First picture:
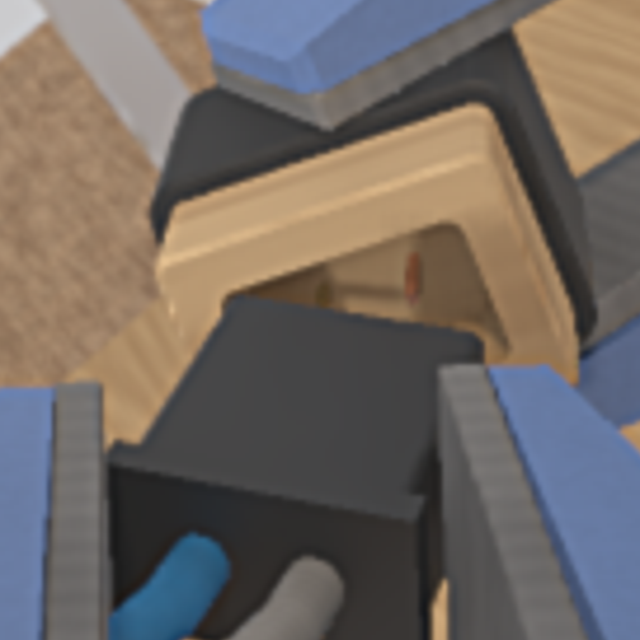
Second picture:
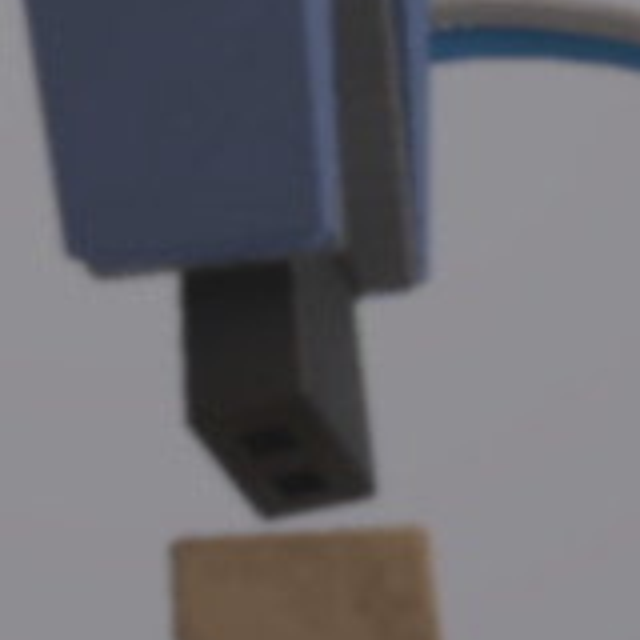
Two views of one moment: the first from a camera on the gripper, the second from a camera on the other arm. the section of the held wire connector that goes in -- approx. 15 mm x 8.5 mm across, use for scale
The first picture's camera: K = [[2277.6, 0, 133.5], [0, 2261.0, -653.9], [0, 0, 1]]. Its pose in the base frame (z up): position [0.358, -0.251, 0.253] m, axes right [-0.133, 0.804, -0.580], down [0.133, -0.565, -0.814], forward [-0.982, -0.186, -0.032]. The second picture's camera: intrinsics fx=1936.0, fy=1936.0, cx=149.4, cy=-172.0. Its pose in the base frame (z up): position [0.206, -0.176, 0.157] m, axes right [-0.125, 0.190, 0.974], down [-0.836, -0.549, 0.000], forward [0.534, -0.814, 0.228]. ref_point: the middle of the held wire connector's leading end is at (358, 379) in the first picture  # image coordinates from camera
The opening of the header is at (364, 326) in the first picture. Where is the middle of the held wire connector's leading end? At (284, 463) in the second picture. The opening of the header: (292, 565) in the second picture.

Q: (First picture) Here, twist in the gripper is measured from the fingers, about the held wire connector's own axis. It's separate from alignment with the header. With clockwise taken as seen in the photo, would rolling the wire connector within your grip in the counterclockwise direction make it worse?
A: Yes

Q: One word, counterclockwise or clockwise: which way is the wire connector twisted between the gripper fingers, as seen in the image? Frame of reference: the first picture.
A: counterclockwise

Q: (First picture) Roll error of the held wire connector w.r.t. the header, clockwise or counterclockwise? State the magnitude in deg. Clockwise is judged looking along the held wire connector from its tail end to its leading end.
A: Clockwise, 20 degrees

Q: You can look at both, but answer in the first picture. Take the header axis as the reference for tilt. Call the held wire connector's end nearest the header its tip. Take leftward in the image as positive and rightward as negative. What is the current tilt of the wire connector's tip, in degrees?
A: -13°

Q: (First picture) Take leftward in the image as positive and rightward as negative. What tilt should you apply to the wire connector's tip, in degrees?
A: 13°

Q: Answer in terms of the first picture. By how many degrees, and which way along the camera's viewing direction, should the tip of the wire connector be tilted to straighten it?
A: 6° away from the camera

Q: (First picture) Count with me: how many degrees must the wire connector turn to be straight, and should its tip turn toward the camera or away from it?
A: 6 degrees, away from the camera.
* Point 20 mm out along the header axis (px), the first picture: (346, 514)
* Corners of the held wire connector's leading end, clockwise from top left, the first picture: (230, 290), (485, 330), (492, 472), (238, 426)
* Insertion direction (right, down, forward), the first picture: [0.14, -0.05, 0.99]
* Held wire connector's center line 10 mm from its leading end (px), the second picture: (272, 326)
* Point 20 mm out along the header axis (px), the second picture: (267, 256)
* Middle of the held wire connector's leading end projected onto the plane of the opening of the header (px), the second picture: (292, 565)
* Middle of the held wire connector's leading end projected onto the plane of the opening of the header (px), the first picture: (363, 327)
